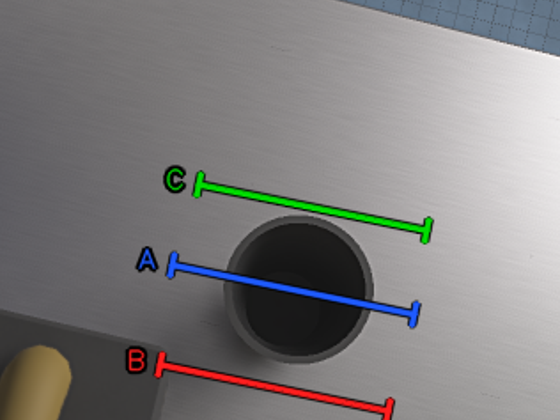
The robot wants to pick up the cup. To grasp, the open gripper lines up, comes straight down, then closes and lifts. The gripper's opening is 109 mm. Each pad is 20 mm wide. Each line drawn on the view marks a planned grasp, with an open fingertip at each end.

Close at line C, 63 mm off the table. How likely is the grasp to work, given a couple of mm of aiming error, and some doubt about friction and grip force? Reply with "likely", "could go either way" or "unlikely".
unlikely
